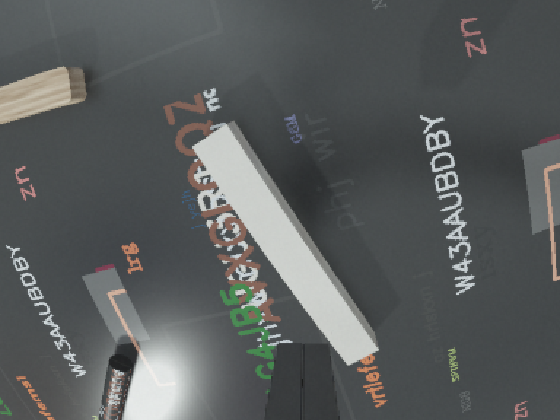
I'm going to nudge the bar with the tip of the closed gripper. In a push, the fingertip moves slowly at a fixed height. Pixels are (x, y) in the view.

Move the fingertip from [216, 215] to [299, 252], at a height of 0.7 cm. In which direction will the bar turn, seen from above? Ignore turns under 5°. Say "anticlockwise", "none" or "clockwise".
clockwise
